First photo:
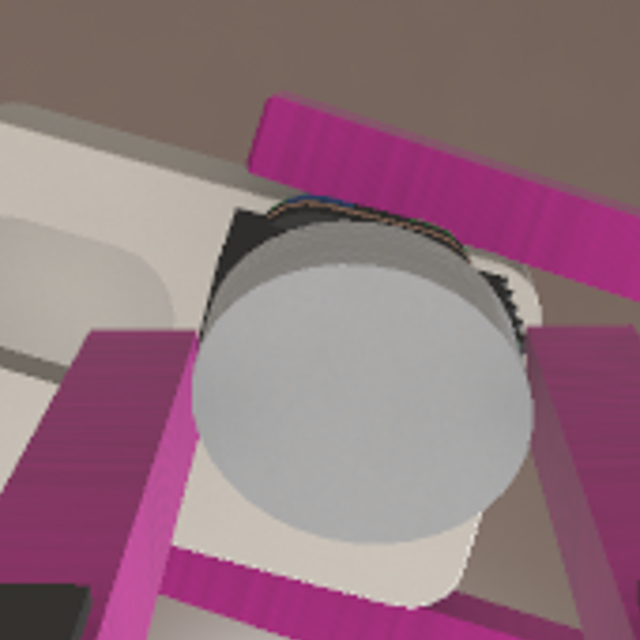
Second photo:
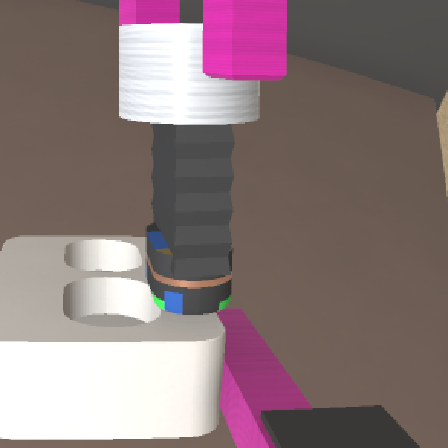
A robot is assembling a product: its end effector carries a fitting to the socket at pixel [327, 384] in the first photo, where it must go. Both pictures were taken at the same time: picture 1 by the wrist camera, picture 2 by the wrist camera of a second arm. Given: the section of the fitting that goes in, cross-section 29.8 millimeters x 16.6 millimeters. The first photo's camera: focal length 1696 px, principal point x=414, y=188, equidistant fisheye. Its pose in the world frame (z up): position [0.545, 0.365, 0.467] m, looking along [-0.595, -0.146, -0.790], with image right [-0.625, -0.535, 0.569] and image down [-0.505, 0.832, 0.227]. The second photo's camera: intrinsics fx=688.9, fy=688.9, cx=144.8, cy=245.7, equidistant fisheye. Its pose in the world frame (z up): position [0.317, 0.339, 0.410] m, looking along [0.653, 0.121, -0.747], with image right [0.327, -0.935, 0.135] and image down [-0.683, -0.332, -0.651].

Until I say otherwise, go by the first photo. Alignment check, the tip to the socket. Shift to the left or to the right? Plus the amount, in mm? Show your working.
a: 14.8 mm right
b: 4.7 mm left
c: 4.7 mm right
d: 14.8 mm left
Tip at x=361, y=267, socket at x=327, y=384
Gap along the axis ≈ 2.0 mm
Pushed straight in, it lands at x=361, y=264
Its miss has a component of 35.5 px to the right
Scale that way ≈ 7.56 px/mm
Offset = 35.5 / 7.56 = 4.7 mm
=> b
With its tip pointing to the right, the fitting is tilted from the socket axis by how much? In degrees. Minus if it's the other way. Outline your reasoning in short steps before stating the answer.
Tip at x=361, y=267
50 mm back along its center line: x=362, y=385
If it were straight, that would be at x=349, y=361
The difference has a component of 12.7 px to the right
At about 9.86 px/mm, that's 12.7 / 9.86 = 1.3 mm
Its back end leans asin(1.3 / 50) = 1° that way, so its tip points to the left
=> -1
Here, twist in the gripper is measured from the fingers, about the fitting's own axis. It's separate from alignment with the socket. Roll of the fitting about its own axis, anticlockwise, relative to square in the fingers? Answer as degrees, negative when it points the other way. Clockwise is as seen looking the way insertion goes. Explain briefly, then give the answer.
Across its tip, its midline runs from x=257, y=240 to x=464, y=293
Square in the fingers, that would run from x=254, y=267 to x=468, y=266
So it's rolled about 15° clockwise
=> -15
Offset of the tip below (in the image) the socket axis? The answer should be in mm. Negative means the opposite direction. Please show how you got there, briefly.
Tip at x=361, y=267, socket at x=327, y=384
Gap along the axis ≈ 2.0 mm
Pushed straight in, it lands at x=361, y=264
Its miss has a component of 120.3 px toward the top of the picture
Scale that way ≈ 7.37 px/mm
Offset = 120.3 / 7.37 = 16.3 mm
=> -16.3
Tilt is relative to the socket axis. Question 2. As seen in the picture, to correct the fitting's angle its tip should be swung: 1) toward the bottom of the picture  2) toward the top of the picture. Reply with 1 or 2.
1
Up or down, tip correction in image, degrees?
Down 3°
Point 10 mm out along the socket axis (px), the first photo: x=323, y=404
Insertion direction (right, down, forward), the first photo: [-0.01, -0.14, 0.99]
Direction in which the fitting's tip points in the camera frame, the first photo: [-0.03, -0.19, 0.98]
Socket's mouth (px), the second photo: x=109, y=299
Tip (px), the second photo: x=186, y=291
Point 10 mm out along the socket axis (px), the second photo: x=110, y=255
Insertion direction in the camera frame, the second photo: [-0.03, 0.97, 0.25]
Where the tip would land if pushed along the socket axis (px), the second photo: x=186, y=299
